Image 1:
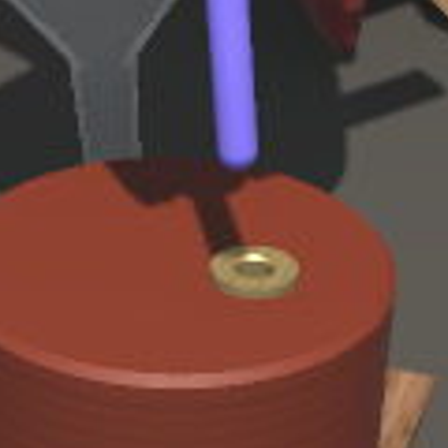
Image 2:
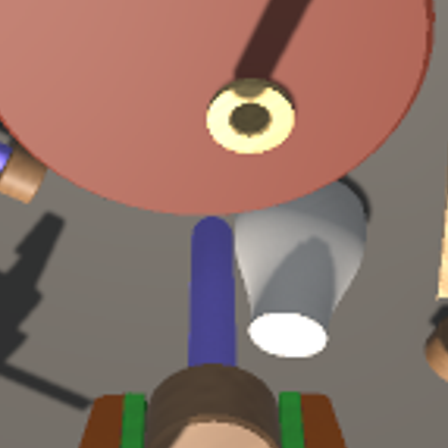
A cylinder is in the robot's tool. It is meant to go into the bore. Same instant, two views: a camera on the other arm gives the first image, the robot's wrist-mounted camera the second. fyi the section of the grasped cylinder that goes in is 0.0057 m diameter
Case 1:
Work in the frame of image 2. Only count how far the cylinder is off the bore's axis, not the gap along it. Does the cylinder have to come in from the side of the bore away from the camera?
Yes

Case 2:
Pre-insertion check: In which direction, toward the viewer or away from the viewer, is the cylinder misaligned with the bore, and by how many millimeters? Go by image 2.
Away from the viewer, 3 mm

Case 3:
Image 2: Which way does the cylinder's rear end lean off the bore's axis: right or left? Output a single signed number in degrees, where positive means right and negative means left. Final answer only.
0

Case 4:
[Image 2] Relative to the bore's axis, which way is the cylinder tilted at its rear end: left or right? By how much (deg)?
0°

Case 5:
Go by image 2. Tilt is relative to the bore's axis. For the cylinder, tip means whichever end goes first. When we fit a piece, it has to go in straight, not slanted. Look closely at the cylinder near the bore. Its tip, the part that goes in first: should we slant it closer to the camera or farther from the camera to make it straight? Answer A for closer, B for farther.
A

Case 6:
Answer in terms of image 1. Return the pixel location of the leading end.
[239, 169]

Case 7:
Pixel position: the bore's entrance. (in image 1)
[254, 267]

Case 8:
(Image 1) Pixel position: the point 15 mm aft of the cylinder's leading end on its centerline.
[231, 65]

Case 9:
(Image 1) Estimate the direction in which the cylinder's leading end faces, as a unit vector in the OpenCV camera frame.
[0.07, 0.93, 0.37]

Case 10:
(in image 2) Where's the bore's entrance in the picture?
[250, 119]

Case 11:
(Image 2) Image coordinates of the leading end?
[212, 225]

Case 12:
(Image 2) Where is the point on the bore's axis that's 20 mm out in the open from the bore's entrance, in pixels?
[255, 209]

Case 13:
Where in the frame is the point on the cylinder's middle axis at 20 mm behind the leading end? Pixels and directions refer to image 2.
[212, 313]

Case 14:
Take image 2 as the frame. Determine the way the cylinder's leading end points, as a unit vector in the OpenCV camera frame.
[-0.01, -0.41, 0.91]

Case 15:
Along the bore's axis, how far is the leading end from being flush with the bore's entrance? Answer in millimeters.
20 mm

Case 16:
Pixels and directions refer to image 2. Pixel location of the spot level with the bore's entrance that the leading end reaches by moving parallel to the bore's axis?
[211, 137]

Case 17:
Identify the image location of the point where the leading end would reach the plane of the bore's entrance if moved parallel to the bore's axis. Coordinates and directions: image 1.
[233, 287]

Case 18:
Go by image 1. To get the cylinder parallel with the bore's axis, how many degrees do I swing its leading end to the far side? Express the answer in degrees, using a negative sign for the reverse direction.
10

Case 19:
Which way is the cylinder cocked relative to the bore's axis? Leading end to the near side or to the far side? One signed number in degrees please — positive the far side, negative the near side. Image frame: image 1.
-10
